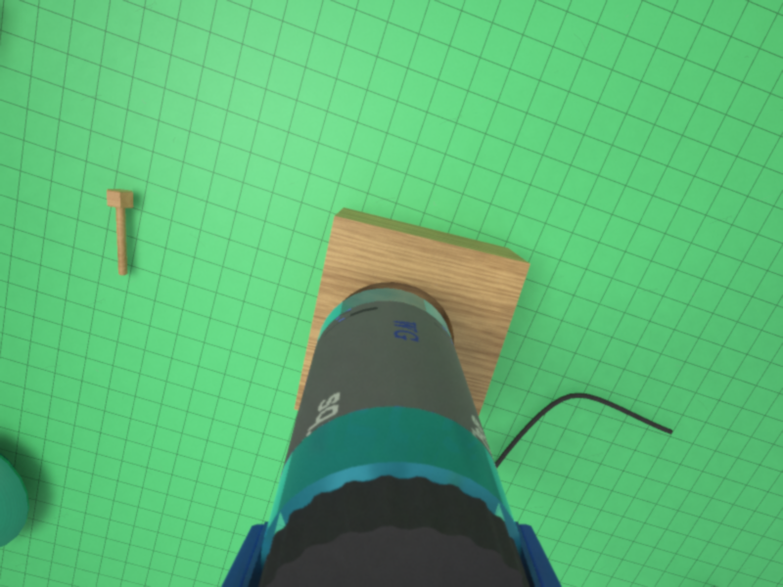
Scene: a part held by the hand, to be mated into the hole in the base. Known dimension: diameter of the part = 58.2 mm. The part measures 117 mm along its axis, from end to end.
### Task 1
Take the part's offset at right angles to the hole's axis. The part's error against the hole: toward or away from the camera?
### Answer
Toward
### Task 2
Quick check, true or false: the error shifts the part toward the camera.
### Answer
True
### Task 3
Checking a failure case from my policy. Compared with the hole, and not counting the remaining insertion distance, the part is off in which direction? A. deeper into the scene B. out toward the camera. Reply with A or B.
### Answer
B
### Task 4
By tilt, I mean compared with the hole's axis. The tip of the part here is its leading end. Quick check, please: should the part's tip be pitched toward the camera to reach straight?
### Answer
No
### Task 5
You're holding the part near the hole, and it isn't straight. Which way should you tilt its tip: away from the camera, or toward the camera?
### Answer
away
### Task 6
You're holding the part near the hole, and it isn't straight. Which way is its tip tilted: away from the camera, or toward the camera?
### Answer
toward
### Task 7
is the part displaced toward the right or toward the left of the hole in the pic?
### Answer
toward the left
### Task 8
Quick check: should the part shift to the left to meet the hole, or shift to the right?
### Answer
It should shift to the right.
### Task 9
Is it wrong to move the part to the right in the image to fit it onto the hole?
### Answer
No
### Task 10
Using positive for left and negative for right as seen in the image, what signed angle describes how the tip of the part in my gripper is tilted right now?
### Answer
2°
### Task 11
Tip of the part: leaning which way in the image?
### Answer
Left
